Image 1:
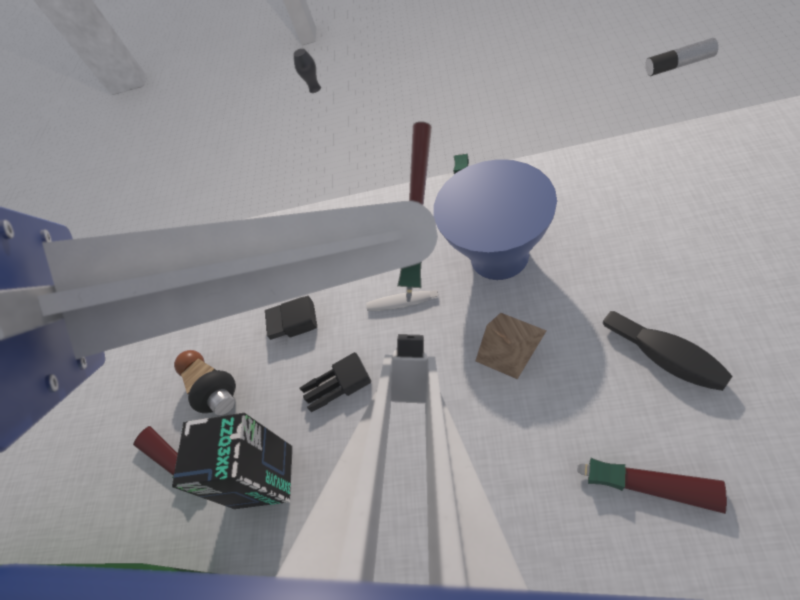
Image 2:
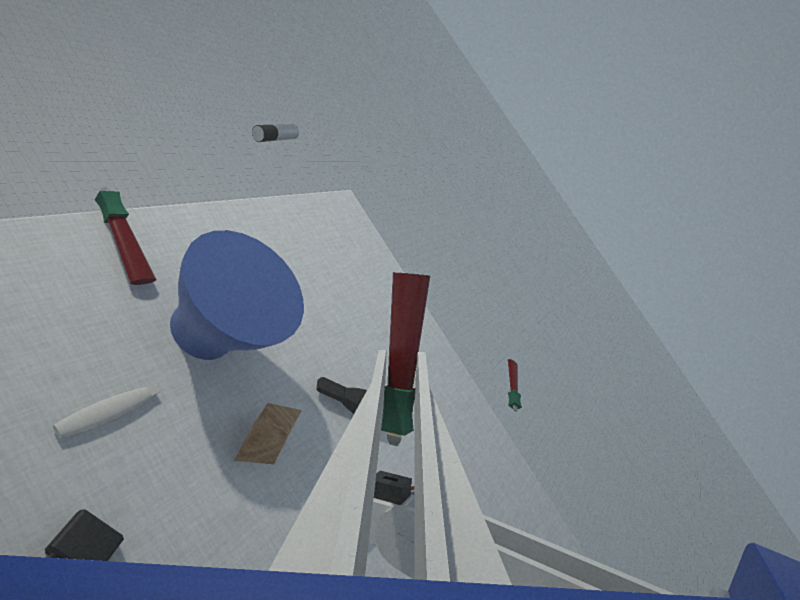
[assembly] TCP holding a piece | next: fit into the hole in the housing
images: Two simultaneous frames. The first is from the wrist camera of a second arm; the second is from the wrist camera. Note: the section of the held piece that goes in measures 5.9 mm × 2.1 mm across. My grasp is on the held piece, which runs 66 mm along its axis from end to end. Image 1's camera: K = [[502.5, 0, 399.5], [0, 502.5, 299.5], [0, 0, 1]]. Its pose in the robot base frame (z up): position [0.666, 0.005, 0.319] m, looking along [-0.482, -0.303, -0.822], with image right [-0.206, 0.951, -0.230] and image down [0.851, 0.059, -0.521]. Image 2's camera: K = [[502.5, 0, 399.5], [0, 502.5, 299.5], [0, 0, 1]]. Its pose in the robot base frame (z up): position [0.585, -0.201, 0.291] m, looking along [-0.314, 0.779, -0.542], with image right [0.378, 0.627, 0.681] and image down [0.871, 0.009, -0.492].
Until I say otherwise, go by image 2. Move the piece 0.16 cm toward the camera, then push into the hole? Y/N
No. That move goes the wrong way. Swing the piece's rear end 2.0 degrees toward the camera, pivoting on its leading end. Shift the piece 0.16 cm away from the camera. Then guide it straight in.
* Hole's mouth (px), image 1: x=410, y=336
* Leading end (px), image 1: x=408, y=301
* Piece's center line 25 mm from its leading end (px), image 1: x=413, y=236
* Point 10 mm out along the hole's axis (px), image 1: x=411, y=311
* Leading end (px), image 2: x=394, y=445
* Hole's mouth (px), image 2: x=390, y=478
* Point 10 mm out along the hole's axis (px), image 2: x=392, y=453
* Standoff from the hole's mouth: 1.39 cm
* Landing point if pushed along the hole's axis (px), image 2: x=391, y=480
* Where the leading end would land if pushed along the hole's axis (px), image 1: x=407, y=337
